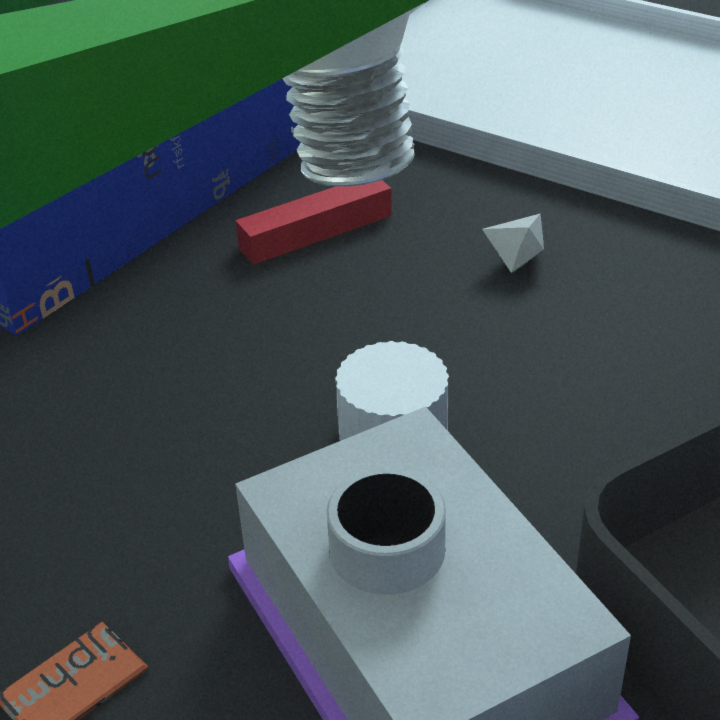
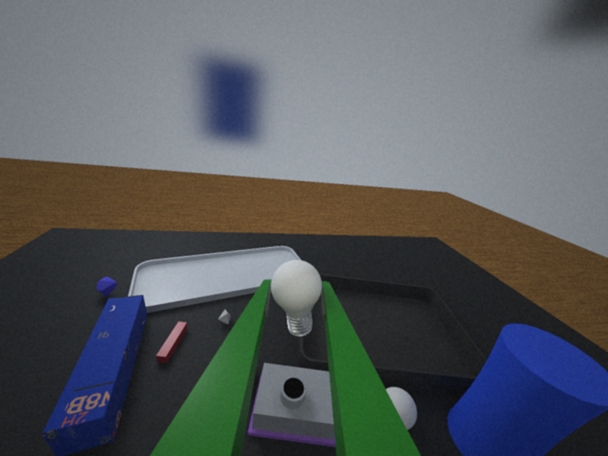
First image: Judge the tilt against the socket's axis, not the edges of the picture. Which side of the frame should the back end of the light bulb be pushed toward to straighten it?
Right
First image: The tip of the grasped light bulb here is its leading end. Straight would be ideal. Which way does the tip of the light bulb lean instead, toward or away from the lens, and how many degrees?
Toward the lens, 9°
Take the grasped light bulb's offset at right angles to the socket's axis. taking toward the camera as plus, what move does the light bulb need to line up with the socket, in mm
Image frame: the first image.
+2 mm
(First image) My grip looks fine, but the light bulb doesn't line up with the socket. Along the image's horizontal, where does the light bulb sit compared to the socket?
To the left of it.
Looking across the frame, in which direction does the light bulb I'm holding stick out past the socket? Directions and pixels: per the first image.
To the left.
